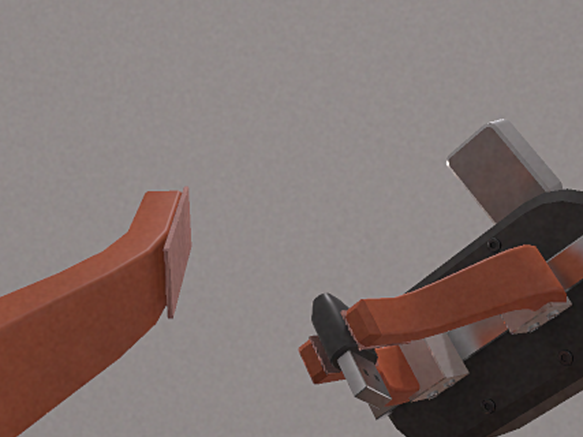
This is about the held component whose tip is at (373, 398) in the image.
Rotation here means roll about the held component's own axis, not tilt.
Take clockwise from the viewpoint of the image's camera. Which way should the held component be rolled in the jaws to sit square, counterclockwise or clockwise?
Counterclockwise
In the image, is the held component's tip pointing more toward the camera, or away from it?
Toward
